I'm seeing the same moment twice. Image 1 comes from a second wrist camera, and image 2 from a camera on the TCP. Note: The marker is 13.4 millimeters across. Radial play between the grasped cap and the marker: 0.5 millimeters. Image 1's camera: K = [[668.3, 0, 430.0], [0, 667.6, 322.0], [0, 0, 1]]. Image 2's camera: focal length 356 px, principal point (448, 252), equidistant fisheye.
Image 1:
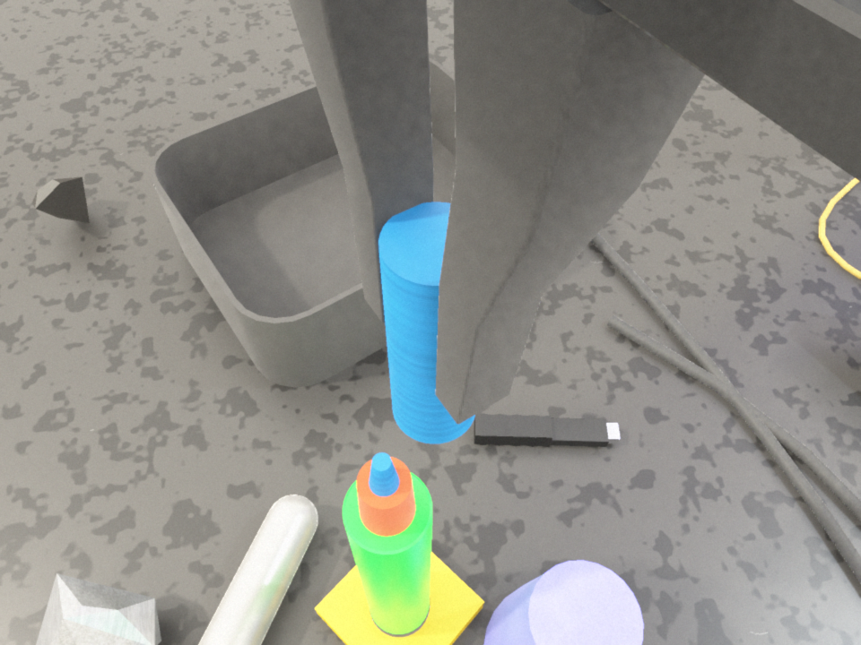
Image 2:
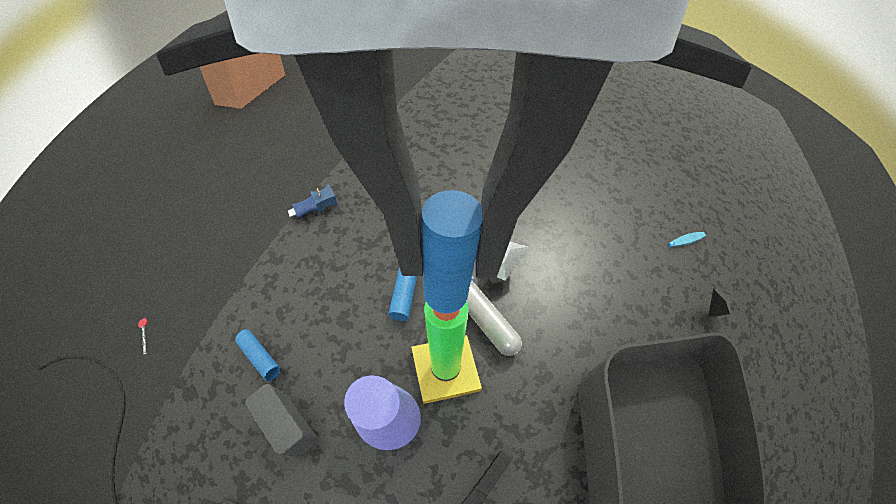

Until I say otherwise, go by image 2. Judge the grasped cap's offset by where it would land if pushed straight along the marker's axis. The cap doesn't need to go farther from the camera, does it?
Yes, it does.
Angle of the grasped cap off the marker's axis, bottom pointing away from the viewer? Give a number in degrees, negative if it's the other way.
+1
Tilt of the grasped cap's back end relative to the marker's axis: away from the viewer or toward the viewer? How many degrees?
1 deg toward
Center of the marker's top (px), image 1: (381, 461)
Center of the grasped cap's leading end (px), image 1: (434, 406)
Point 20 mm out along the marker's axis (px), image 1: (375, 416)
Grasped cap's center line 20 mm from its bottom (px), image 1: (435, 348)
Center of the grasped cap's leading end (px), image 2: (446, 293)
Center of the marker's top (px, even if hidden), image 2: (446, 279)
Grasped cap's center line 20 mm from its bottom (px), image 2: (448, 265)
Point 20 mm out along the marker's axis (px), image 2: (447, 251)
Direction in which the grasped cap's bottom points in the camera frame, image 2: [-0.04, 0.56, 0.83]
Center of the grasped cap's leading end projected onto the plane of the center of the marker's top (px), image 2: (445, 306)
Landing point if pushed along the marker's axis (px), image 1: (433, 431)
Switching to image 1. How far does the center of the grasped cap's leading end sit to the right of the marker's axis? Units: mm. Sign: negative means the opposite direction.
+11
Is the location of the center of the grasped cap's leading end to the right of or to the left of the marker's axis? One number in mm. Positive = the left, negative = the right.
-11
